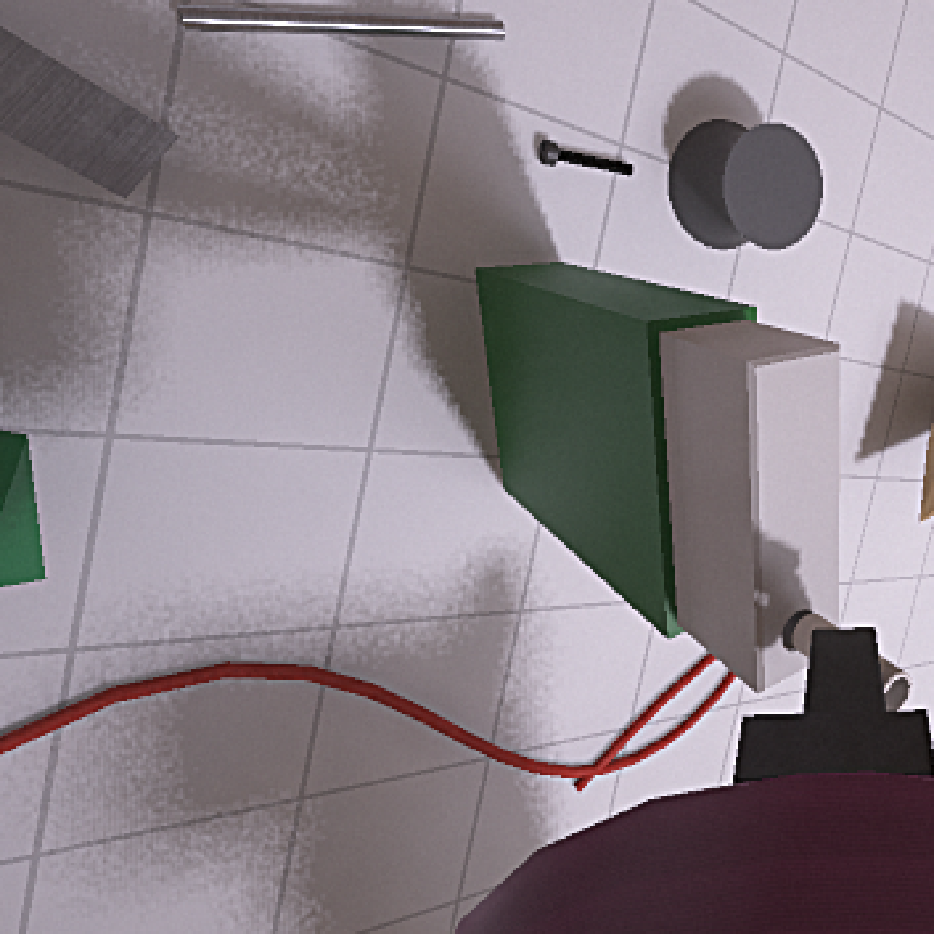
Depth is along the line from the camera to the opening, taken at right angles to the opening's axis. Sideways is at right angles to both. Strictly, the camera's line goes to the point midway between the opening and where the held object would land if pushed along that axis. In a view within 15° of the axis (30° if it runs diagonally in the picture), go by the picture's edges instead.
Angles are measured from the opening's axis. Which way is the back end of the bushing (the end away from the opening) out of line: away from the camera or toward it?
Toward it
